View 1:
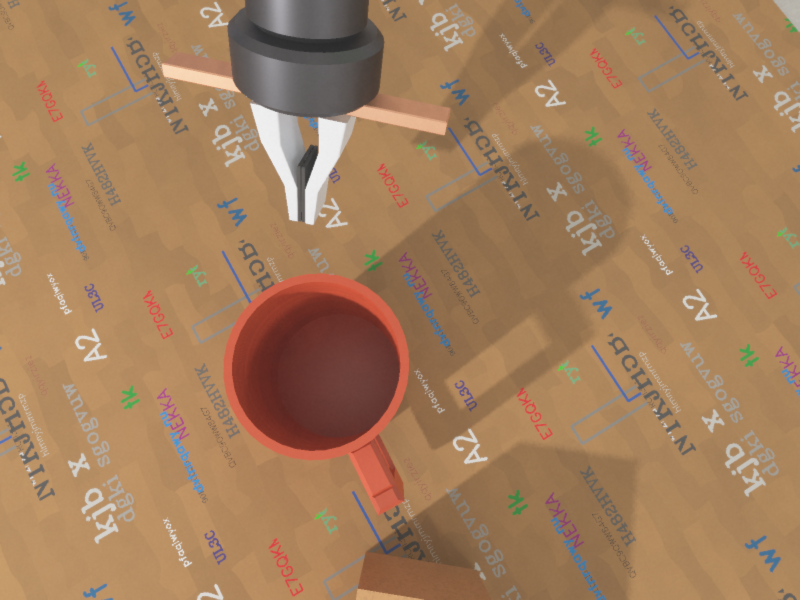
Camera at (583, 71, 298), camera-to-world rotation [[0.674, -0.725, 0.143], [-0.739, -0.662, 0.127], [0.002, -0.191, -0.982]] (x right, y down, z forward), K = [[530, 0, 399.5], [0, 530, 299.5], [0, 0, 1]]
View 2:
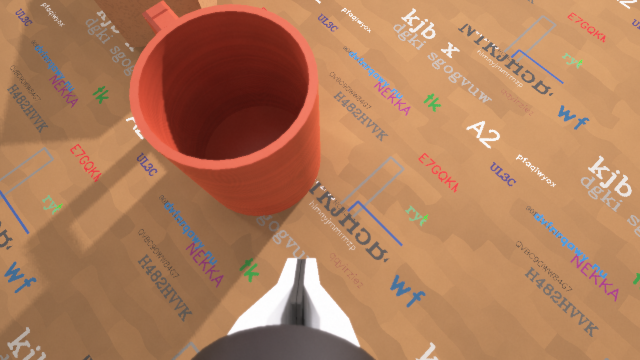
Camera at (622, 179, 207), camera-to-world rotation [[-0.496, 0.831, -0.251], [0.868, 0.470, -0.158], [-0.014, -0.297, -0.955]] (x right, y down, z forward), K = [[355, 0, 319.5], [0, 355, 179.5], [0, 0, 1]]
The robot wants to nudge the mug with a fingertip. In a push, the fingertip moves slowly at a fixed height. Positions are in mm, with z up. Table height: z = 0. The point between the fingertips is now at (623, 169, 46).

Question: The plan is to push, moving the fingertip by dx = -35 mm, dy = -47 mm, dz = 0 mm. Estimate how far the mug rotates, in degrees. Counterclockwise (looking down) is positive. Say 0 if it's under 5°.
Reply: 0
